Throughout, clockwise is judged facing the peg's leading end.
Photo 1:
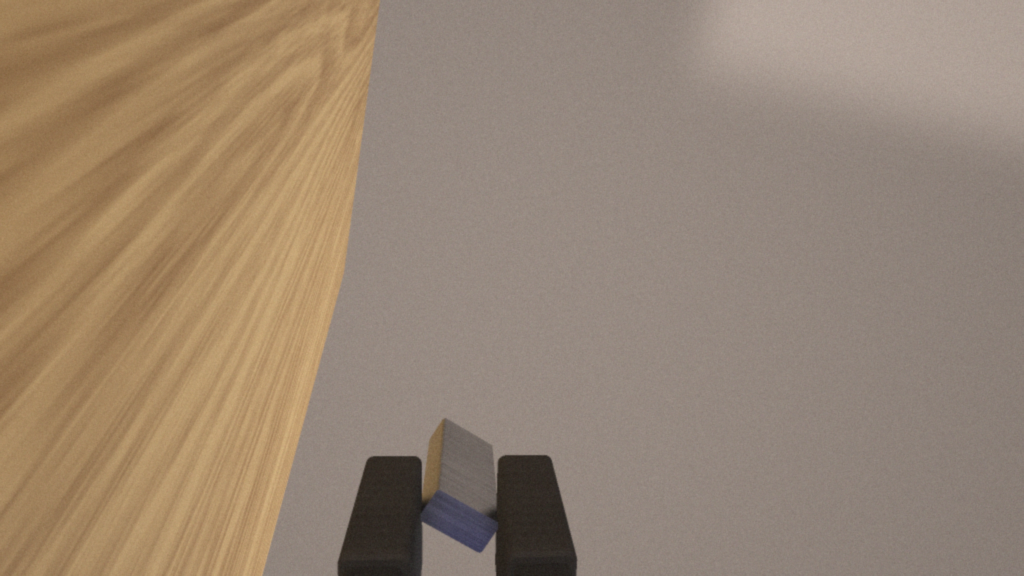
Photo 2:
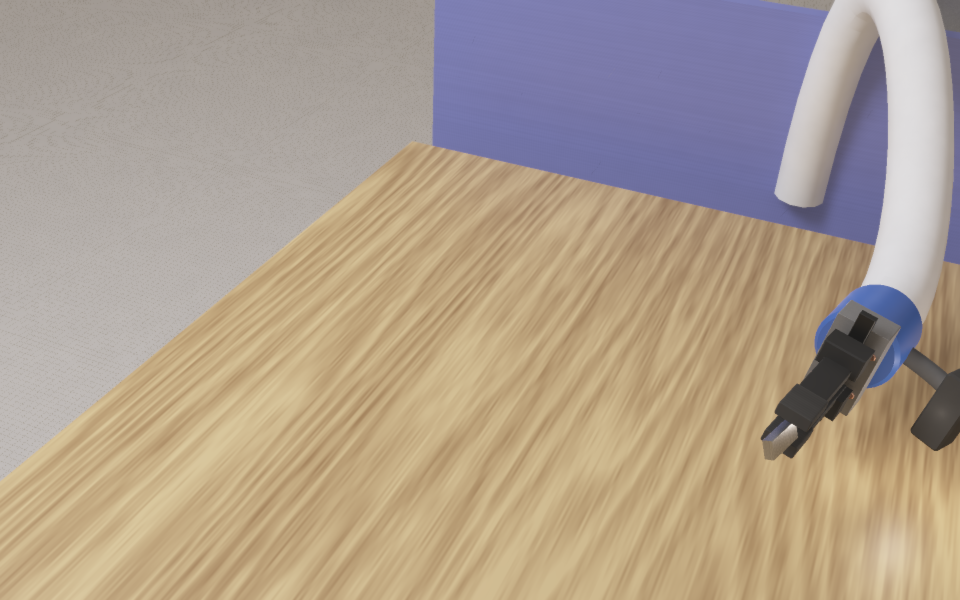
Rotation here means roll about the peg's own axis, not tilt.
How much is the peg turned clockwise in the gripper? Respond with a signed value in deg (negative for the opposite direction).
-32
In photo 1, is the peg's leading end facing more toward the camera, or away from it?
Away
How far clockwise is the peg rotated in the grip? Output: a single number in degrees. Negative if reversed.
-32
